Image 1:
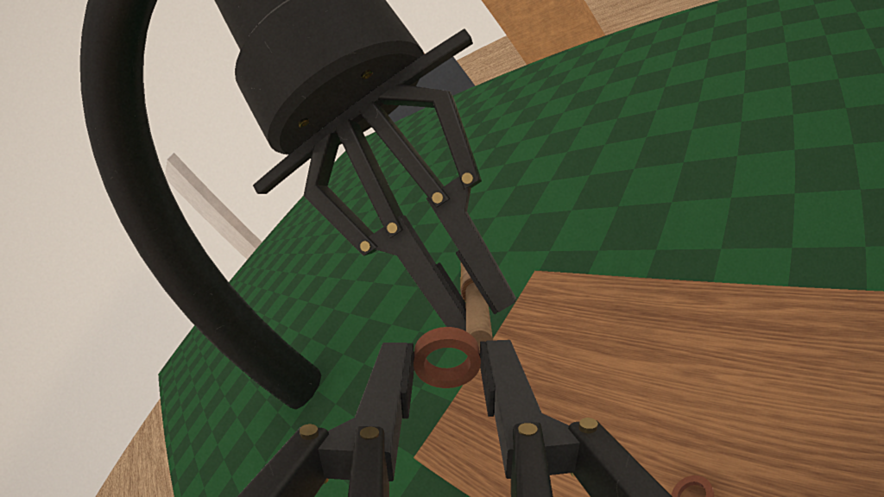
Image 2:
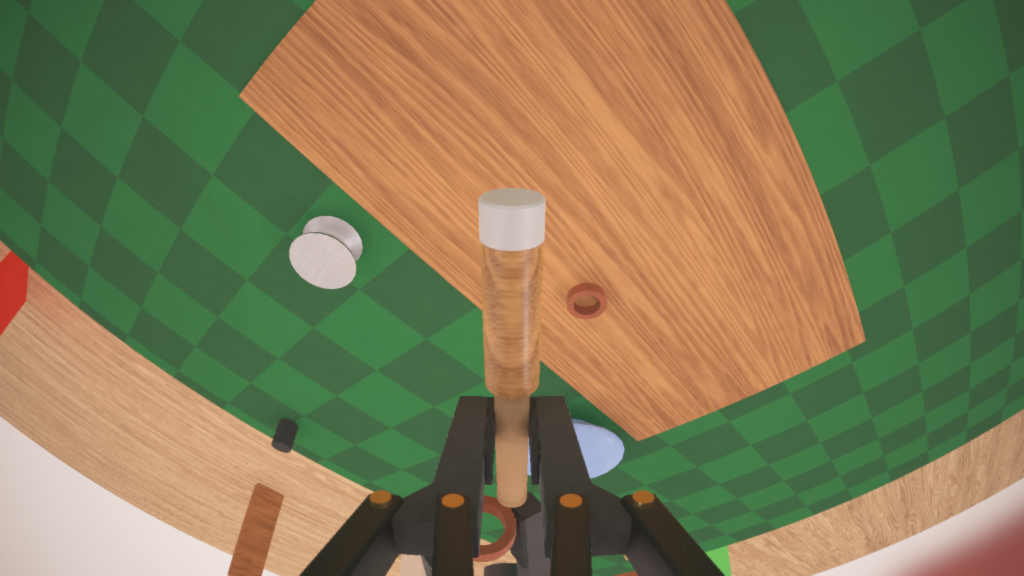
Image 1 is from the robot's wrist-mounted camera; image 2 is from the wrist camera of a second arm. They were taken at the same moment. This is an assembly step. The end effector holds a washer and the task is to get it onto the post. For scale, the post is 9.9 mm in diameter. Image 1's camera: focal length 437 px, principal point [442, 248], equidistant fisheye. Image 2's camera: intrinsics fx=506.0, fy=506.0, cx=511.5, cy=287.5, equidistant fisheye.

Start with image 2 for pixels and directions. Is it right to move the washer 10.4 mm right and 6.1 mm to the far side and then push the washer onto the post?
No. Swing the washer's rear end 2° right and 11° to the near side, pivoting on its leading end. Then make that move, and push it straight on.
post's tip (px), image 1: [479, 342]
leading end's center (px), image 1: [446, 352]
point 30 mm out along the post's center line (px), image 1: [482, 388]
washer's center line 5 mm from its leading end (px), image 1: [447, 361]
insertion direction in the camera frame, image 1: [0.04, -0.29, 0.96]
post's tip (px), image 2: [512, 496]
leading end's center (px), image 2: [481, 524]
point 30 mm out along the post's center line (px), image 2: [512, 544]
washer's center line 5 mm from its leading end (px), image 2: [481, 529]
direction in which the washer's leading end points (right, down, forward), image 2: [0.05, -0.78, -0.62]
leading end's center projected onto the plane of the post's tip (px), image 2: [481, 511]
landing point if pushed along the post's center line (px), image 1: [447, 342]
